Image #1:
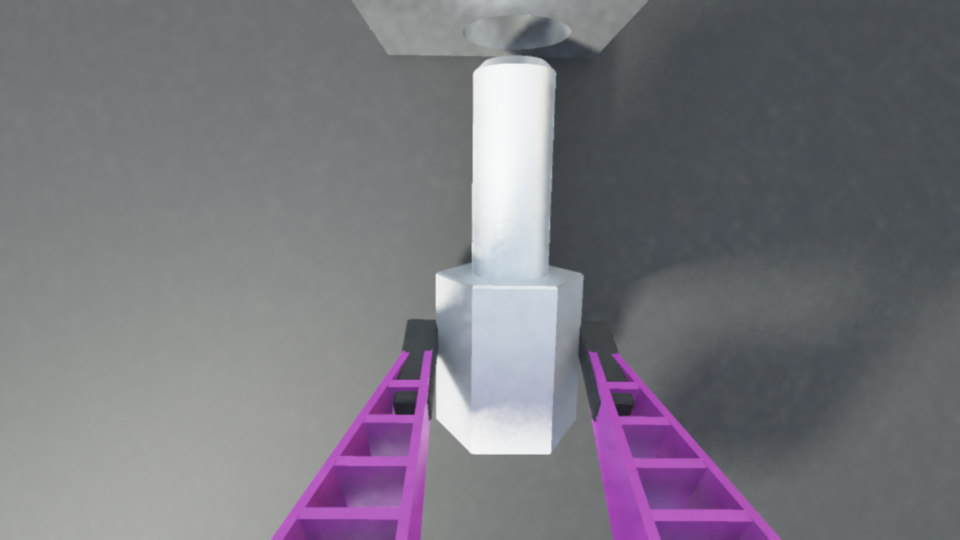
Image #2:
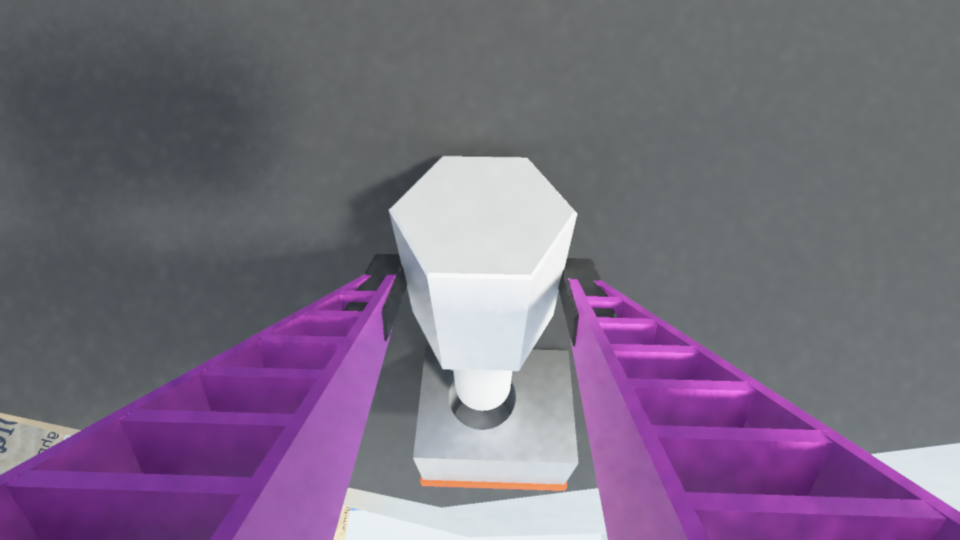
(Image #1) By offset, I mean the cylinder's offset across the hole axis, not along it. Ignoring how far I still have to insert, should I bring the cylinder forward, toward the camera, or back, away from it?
I should bring it forward.
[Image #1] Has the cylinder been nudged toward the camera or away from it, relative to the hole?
Away from it
